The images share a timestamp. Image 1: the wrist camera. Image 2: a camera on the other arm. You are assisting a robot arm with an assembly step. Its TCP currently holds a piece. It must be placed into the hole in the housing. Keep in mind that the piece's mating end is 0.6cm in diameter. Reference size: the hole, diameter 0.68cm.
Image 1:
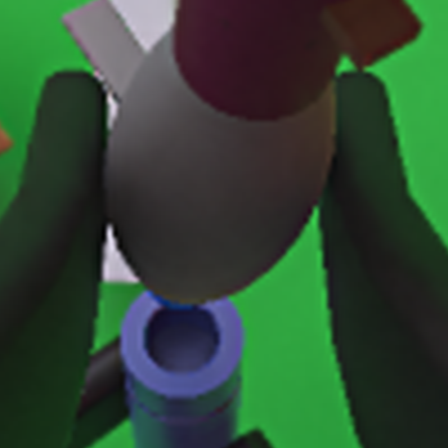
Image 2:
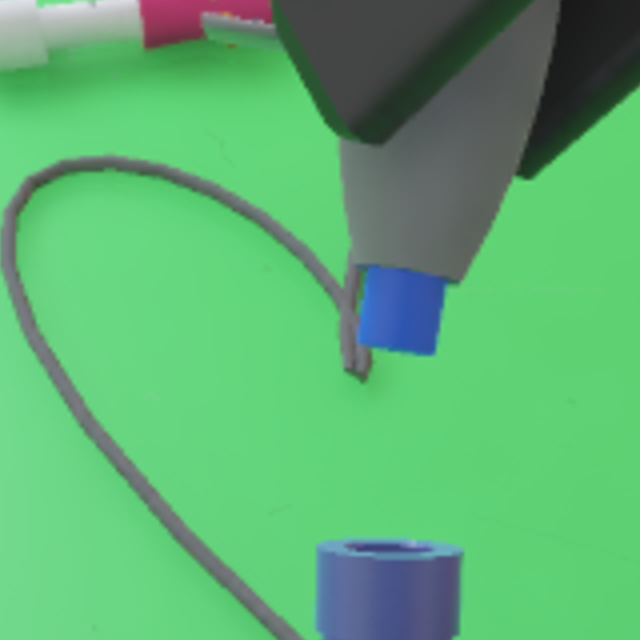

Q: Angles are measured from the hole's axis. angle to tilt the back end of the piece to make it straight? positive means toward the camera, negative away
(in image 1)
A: -5°

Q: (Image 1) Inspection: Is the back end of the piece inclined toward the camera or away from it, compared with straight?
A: The back end is inclined 5° toward the camera.

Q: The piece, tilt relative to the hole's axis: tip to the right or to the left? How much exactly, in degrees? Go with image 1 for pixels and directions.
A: 7° left

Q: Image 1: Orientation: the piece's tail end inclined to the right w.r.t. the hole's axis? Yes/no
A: Yes

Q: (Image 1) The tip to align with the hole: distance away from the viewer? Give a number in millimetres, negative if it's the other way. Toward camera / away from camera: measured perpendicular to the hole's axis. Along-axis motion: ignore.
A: 0
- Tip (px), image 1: (177, 275)
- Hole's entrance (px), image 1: (182, 336)
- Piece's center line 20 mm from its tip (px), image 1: (206, 190)
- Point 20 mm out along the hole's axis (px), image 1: (178, 249)
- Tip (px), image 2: (395, 349)
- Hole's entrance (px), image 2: (389, 547)
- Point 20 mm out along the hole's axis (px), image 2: (397, 278)
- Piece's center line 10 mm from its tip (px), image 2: (417, 212)
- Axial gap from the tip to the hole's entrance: 15 mm
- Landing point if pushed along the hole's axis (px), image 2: (390, 547)
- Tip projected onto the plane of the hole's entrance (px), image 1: (180, 338)

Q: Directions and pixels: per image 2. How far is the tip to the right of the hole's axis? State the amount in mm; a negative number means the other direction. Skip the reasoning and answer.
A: 0
